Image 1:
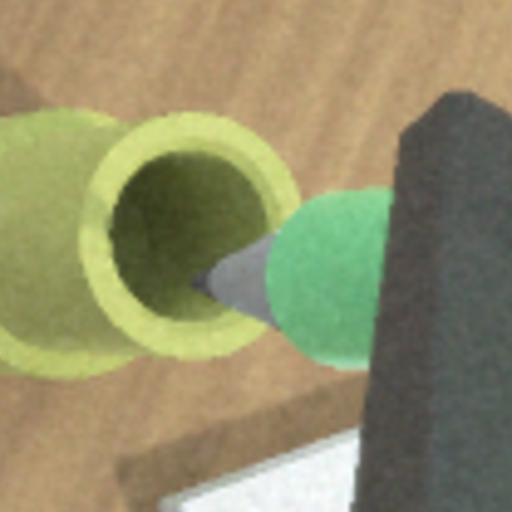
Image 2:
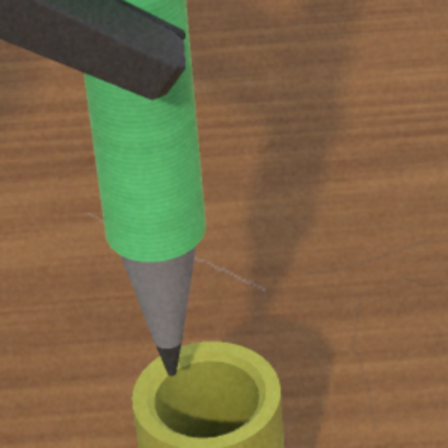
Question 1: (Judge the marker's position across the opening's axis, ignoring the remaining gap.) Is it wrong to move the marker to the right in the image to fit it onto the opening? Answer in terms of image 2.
No
